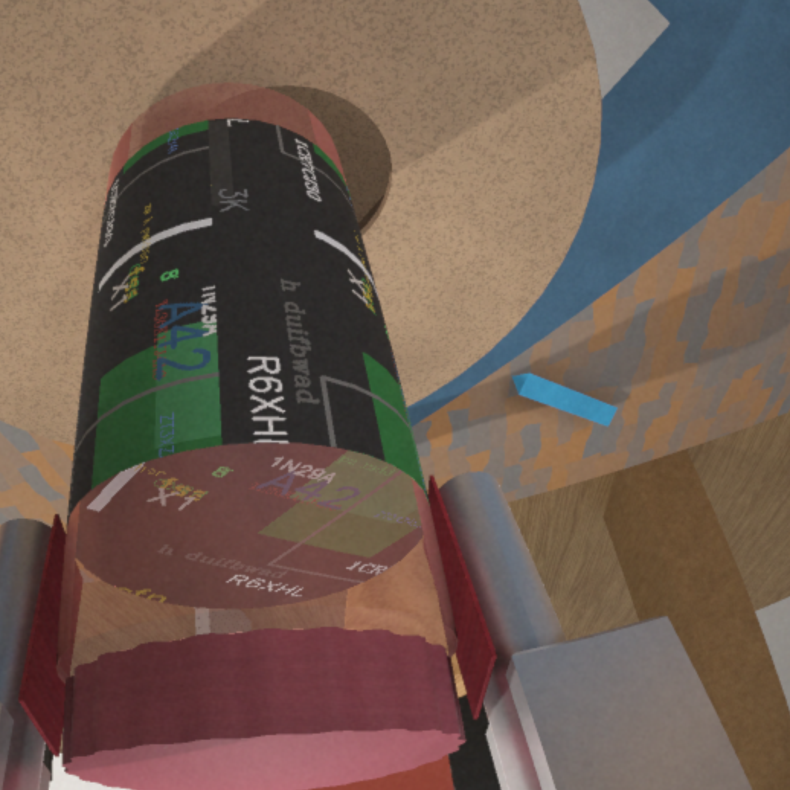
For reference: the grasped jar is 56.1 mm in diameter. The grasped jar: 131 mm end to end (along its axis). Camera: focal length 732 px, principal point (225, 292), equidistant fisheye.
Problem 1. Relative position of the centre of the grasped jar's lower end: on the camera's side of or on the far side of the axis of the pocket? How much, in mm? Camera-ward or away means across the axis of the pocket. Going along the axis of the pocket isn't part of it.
7.8 mm to the camera's side

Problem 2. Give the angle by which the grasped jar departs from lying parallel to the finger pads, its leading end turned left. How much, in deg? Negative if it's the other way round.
-1.0

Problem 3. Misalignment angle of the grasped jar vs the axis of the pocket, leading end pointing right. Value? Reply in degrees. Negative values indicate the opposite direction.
0.9

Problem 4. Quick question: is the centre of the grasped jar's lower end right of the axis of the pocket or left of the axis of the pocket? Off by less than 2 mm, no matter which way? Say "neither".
Left

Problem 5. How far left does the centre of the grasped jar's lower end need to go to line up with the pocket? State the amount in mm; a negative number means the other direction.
-13.4

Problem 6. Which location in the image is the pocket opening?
(280, 186)

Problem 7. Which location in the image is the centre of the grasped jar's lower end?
(225, 180)

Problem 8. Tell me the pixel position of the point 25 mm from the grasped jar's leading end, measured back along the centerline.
(229, 247)

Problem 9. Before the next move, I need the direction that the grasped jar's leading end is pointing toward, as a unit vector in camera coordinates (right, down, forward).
[-0.04, -0.69, 0.72]

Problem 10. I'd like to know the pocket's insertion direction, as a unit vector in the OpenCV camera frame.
[-0.06, -0.69, 0.72]

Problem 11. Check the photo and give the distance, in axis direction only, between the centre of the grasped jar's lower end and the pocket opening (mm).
4.9

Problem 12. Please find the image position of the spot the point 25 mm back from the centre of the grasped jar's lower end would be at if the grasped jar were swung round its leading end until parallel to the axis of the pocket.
(231, 247)

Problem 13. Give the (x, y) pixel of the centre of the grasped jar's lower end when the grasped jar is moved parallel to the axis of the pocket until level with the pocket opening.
(224, 169)
